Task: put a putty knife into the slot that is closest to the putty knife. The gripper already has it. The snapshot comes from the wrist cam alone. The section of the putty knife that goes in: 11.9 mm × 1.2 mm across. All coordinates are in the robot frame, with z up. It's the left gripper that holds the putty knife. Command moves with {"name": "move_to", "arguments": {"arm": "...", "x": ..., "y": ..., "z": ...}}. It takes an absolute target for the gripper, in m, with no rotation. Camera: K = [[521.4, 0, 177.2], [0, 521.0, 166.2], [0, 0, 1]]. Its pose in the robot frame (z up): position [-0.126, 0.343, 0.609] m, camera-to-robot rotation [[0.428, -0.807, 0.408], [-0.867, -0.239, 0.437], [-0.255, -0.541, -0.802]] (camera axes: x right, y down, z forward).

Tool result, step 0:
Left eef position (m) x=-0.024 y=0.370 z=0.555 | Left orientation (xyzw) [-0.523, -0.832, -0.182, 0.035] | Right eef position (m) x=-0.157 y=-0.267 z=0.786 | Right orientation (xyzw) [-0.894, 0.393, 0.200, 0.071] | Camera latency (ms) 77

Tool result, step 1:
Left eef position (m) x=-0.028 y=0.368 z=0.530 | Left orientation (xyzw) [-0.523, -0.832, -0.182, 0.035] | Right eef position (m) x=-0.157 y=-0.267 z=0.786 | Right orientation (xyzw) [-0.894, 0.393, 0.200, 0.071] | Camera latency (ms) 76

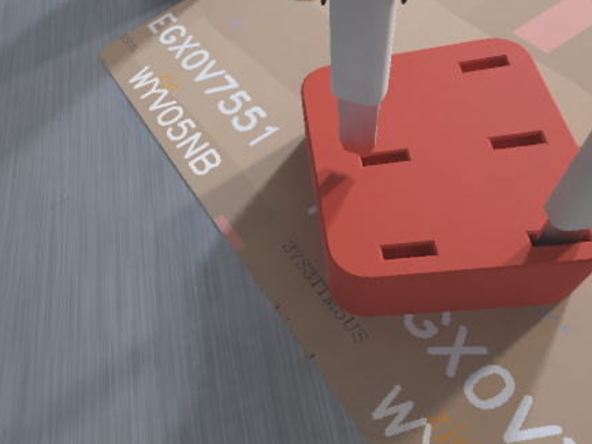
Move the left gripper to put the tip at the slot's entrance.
{"name": "move_to", "arguments": {"arm": "left", "x": -0.025, "y": 0.359, "z": 0.526}}

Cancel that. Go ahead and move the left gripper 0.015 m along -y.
{"name": "move_to", "arguments": {"arm": "left", "x": -0.028, "y": 0.353, "z": 0.530}}
